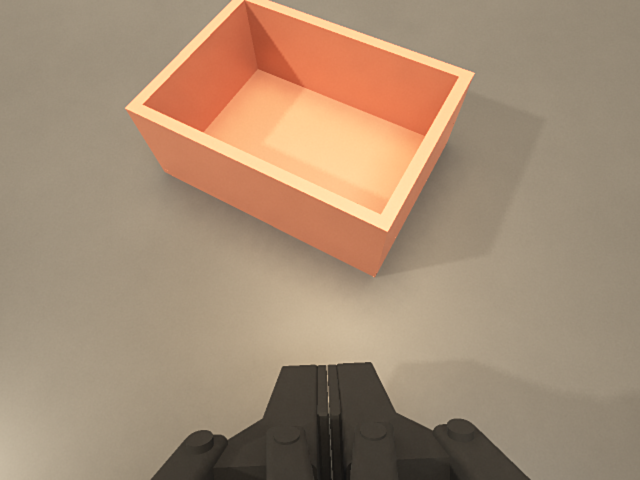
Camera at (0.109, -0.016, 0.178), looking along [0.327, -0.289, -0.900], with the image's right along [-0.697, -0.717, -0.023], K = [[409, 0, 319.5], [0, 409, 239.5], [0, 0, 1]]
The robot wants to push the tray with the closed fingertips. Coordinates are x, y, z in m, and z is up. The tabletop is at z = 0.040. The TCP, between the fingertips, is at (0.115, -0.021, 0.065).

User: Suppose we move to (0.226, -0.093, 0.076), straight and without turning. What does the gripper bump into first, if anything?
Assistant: The tray
